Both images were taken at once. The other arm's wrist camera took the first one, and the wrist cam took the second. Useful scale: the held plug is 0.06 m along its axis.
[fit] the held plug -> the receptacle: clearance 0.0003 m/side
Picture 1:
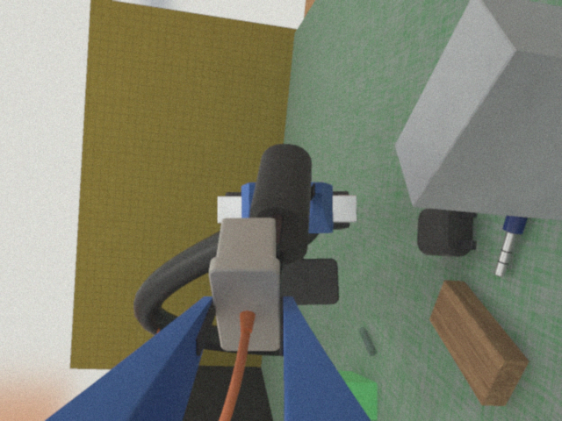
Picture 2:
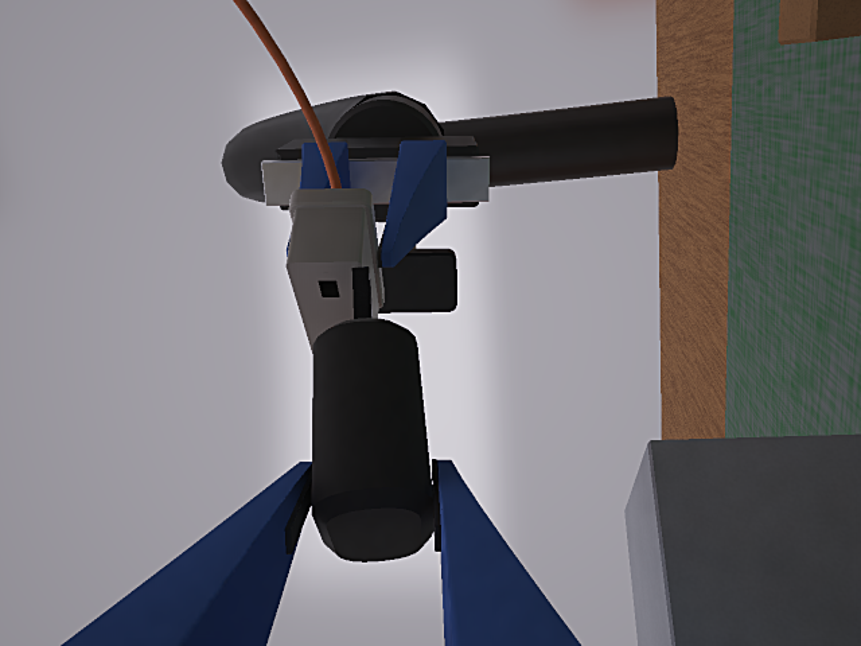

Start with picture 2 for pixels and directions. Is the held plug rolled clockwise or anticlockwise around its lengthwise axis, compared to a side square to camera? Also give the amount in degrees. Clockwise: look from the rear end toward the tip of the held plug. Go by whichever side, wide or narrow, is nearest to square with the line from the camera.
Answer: Anticlockwise, 3°
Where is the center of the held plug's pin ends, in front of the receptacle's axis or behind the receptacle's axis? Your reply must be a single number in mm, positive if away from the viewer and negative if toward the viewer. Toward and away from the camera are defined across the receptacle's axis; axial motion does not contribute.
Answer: -7
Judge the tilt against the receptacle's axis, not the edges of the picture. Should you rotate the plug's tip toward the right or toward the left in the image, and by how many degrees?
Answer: Toward the right, 5°
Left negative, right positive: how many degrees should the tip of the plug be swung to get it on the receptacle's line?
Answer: 5°
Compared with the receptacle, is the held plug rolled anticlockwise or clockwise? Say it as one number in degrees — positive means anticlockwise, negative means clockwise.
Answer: -1
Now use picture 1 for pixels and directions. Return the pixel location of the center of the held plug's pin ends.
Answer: [274, 270]
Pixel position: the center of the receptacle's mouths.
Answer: [251, 260]
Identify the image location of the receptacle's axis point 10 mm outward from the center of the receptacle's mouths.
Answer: [252, 240]
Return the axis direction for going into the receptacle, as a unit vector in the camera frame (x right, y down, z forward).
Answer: [0.00, 0.67, -0.75]
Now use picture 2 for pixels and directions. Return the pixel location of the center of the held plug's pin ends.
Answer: [365, 301]
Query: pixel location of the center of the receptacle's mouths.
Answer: [335, 315]
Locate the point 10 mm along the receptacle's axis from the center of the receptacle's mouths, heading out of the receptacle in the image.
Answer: [332, 346]
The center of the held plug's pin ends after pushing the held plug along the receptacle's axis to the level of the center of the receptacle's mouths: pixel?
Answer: [365, 300]
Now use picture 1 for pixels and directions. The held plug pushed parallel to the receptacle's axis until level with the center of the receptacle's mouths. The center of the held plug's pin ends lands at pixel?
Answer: [274, 270]
